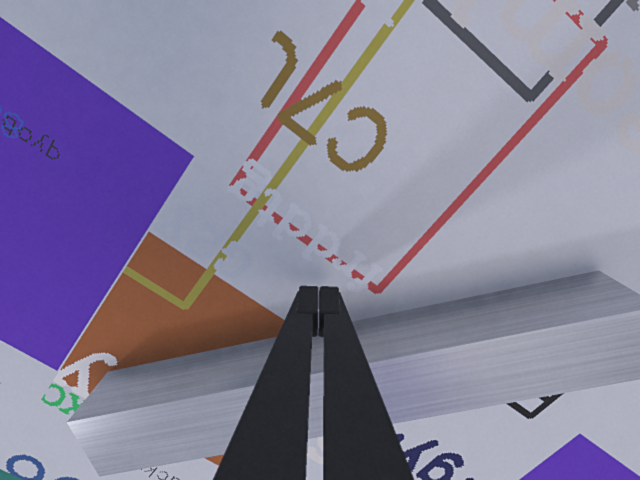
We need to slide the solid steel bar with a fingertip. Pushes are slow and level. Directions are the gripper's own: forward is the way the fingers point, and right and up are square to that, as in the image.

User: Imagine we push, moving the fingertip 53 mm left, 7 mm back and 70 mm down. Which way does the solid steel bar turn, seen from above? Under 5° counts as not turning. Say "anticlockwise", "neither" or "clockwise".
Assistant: anticlockwise

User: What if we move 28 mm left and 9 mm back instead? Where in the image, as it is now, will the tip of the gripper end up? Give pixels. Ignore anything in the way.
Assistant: (233, 311)

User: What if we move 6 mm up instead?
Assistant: (319, 284)
